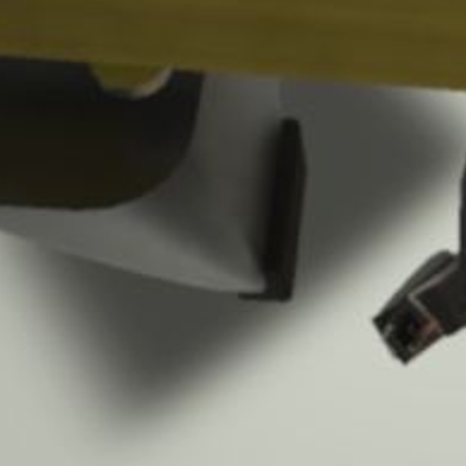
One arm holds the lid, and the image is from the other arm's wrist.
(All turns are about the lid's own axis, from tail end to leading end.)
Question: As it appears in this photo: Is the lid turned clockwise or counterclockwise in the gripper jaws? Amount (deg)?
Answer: 21 deg counterclockwise

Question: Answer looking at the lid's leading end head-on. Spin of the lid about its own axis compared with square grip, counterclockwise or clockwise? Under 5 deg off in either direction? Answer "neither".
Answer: Counterclockwise

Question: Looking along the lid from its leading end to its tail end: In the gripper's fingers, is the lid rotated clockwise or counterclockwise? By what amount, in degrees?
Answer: 21 deg counterclockwise

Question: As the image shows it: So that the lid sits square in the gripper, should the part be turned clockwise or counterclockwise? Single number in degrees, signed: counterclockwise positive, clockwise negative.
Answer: -21
